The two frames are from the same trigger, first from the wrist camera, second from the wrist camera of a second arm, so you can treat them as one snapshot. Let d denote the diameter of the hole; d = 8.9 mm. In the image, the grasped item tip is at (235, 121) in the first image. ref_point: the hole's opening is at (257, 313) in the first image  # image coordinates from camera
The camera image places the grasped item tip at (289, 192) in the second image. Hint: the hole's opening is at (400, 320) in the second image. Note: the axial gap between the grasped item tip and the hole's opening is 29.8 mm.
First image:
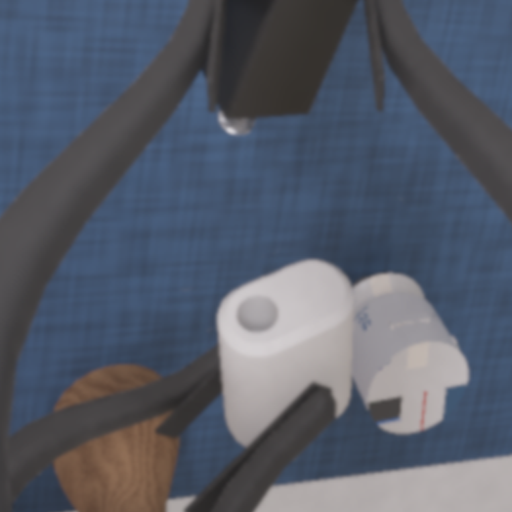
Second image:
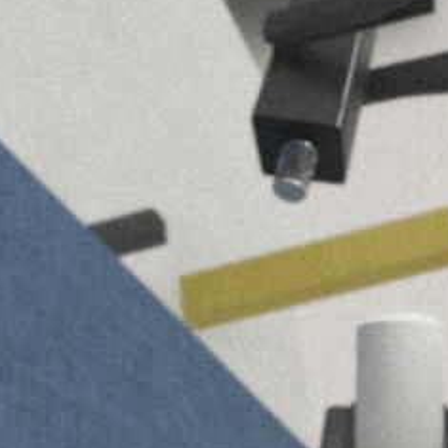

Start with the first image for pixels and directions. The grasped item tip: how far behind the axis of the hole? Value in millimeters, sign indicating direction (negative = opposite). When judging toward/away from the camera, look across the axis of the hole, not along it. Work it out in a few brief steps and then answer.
The first image: leading end at (235, 121), hole at (257, 313)
The second image: leading end at (289, 192), hole at (400, 320)
Let g be the gap along the axis, d the offset away from the first image's camera, and s the offset to the right in the first image
s ≈ -2.6 mm
In the first image it looks 37.9 mm out along the axis: 0.59 g + 0.8 d + 0.01 s = 37.9
In the second image it looks 27.6 mm out along the axis: 0.98 g - 0.08 d - 0.2 s = 27.6
Solving: g = 29.7 mm, d = 25.5 mm
Final answer: +25.5
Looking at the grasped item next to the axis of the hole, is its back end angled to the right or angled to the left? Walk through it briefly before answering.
Leading end at (235, 121)
20 mm back along its center line: (264, 51)
If it were straight, that would be at (231, 47)
The difference has a component of 32.7 px to the right
At about 4.93 px/mm, that's 32.7 / 4.93 = 6.6 mm
Its back end leans asin(6.6 / 20) = 19° that way, so its leading end points to the left
Final answer: Right
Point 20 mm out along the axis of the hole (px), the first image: (254, 247)
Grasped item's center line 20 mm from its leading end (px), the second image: (307, 123)
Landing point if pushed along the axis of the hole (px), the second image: (284, 325)
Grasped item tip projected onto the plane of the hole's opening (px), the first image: (240, 219)
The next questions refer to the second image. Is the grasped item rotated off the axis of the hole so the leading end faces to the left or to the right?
Left
